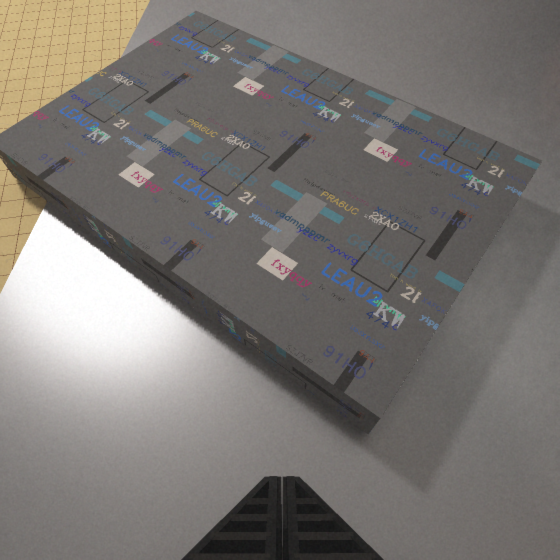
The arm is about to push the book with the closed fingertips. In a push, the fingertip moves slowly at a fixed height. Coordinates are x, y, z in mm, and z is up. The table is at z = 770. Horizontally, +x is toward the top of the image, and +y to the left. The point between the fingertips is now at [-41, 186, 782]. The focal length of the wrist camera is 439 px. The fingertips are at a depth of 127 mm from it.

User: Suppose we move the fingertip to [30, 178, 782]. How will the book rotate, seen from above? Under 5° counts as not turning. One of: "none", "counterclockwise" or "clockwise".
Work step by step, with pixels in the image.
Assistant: The push goes from [282, 500] to [304, 289].
In the image, it goes mostly up.
The center of mass is at [260, 169].
The push's line passes right of the center of mass.
Pushing up, right of the center of mass, turns it counterclockwise.
Answer: counterclockwise

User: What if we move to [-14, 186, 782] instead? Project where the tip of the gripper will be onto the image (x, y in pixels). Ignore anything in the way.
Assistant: [281, 408]

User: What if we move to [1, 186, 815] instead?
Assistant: [281, 320]

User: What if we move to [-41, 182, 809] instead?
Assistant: [299, 489]
